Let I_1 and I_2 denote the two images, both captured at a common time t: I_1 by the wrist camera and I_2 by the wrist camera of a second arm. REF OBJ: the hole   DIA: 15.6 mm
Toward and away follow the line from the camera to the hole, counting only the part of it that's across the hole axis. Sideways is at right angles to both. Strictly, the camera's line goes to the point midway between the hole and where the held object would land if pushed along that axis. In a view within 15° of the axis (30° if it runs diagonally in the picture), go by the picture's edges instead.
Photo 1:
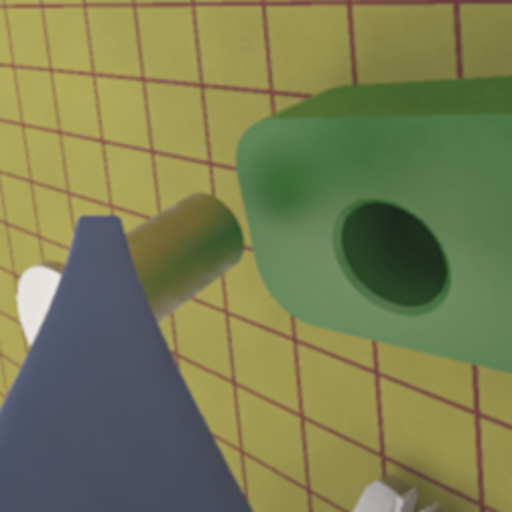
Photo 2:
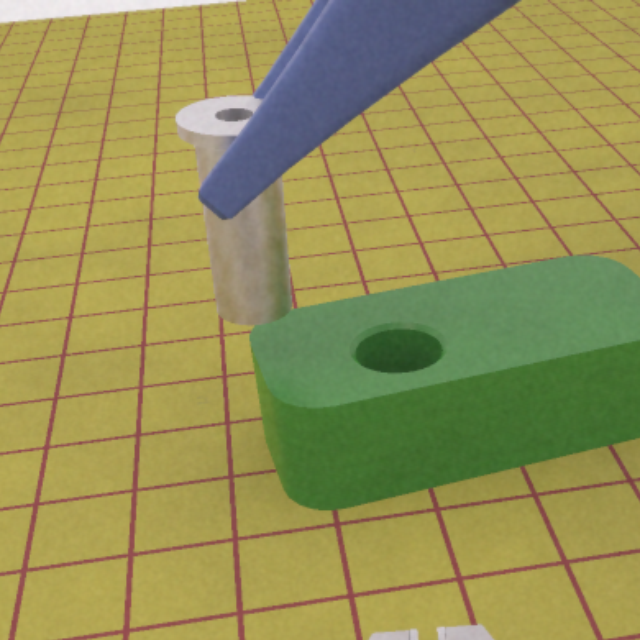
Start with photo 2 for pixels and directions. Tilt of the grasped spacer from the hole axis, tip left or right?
left
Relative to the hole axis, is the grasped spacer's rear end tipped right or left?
right
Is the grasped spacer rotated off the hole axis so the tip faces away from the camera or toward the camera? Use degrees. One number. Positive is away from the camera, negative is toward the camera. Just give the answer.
1
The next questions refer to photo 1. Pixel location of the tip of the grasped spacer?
x=210, y=230
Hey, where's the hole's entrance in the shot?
x=388, y=257
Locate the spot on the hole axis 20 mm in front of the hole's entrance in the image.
x=313, y=320
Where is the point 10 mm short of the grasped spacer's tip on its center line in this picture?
x=170, y=257
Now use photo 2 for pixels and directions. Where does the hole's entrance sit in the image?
x=398, y=346
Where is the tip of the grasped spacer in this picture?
x=254, y=306
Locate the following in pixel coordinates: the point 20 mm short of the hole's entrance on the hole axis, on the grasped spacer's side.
x=393, y=241
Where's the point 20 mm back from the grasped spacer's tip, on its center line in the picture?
x=242, y=193
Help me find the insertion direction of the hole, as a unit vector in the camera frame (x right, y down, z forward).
[0.05, 0.78, 0.62]
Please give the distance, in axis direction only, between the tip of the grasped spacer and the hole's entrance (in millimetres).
10.2 mm
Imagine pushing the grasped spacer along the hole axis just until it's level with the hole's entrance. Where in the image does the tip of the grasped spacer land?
x=262, y=358
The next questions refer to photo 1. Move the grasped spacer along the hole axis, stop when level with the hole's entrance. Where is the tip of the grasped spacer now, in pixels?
x=248, y=207
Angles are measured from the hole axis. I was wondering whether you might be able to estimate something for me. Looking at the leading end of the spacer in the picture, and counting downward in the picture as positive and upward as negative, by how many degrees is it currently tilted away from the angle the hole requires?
-2°
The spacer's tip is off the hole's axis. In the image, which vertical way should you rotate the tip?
Down
